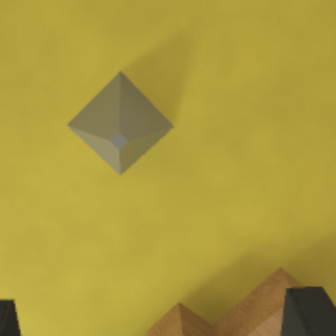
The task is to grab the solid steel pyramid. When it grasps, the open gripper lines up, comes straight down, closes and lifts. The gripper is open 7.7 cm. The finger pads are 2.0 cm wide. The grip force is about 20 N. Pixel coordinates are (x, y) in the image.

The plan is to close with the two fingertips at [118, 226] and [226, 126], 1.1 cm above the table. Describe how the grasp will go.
The fingers miss it, and close on air.
